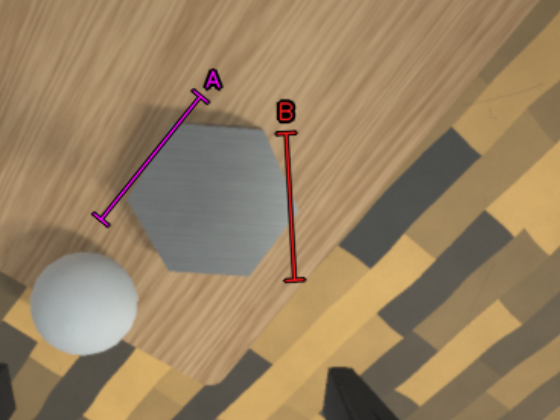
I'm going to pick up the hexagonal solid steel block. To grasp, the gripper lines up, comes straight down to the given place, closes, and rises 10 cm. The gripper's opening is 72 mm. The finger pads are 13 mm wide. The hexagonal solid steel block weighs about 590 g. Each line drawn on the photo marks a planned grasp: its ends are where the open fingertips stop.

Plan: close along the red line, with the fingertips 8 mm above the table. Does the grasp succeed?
No
